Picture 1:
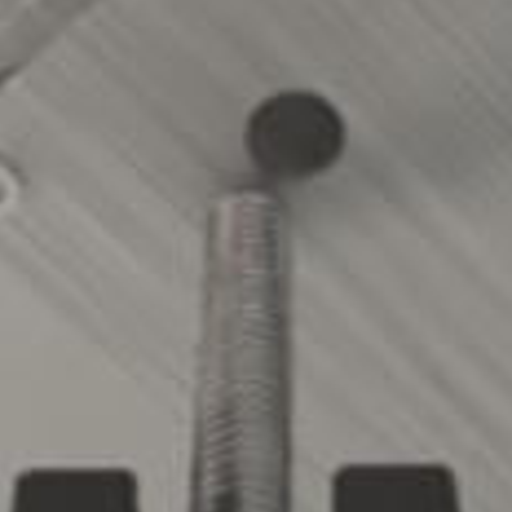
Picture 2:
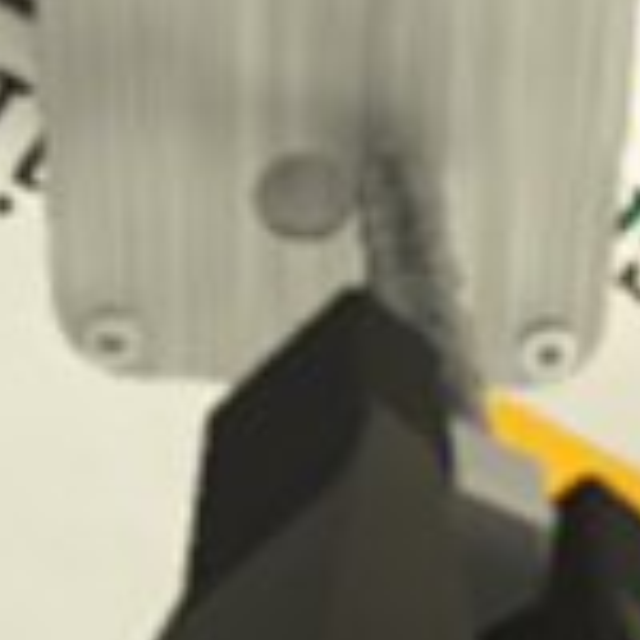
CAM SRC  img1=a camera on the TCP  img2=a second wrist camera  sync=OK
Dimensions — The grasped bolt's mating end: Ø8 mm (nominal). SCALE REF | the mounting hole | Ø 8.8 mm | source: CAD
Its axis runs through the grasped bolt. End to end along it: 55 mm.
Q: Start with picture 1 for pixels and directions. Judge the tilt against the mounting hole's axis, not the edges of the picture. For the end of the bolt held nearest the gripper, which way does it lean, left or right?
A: left

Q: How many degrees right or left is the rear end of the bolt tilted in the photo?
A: 2° left.

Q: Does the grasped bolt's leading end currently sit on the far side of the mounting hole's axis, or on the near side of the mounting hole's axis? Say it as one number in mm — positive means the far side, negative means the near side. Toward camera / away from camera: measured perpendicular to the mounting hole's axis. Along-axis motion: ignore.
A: +8

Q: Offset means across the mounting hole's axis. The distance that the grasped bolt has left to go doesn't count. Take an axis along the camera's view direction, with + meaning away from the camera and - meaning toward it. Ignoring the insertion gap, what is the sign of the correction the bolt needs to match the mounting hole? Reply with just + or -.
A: -

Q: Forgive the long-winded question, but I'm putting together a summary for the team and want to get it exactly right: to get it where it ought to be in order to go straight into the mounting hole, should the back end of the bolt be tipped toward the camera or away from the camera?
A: Toward

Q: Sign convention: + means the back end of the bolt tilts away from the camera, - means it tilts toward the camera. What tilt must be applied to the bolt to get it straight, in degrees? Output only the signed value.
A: -4
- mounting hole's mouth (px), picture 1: [295, 136]
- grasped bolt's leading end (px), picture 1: [248, 227]
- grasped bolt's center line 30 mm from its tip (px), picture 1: [242, 436]
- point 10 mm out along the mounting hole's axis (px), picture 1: [299, 189]
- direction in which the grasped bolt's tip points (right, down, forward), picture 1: [0.00, -0.63, 0.78]
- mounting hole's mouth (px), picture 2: [303, 197]
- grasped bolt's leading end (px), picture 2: [399, 181]
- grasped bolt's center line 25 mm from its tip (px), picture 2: [420, 328]
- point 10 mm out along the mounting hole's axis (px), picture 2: [298, 256]
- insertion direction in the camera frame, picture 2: [-0.03, -0.57, 0.82]
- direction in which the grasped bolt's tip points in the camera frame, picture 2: [-0.10, -0.53, 0.84]
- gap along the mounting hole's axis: 2 mm
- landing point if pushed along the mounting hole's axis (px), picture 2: [399, 170]
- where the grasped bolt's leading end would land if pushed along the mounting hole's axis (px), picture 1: [248, 217]

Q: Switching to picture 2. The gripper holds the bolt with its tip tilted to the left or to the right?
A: The tip is tilted to the left.

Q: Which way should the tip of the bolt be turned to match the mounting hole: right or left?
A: Right
